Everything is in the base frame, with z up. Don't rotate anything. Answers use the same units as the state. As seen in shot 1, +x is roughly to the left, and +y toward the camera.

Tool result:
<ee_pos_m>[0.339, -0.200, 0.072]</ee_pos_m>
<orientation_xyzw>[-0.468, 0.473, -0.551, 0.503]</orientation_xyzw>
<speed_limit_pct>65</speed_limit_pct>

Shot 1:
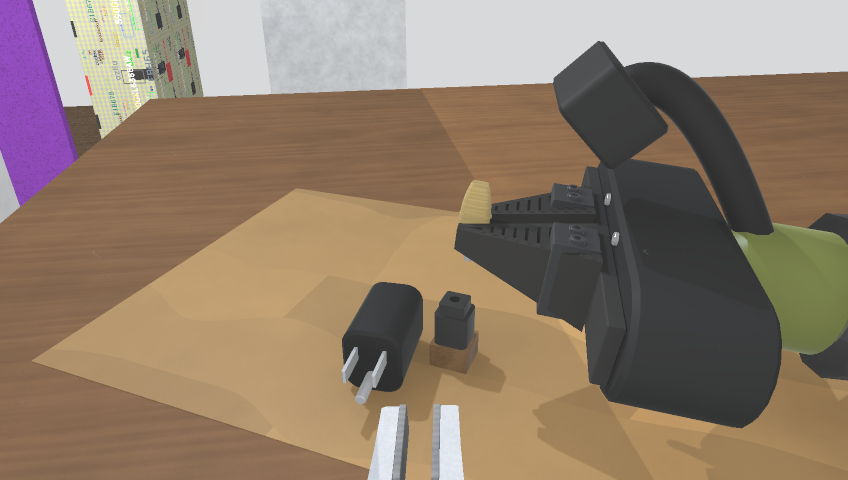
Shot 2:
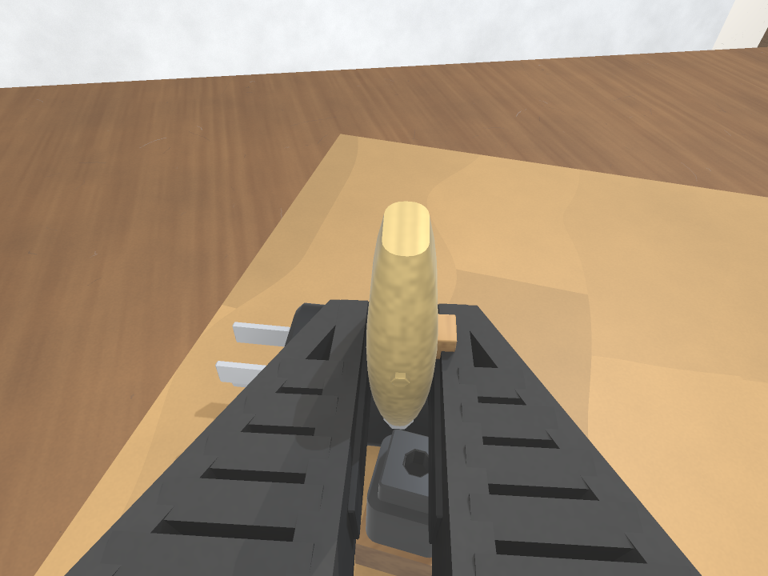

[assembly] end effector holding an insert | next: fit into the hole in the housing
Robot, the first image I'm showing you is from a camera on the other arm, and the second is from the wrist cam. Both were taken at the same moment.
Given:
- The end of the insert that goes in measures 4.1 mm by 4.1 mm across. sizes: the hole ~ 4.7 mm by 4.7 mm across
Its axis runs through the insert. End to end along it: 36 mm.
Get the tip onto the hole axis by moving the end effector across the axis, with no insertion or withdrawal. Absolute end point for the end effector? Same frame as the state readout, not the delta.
[0.345, -0.205, 0.072]
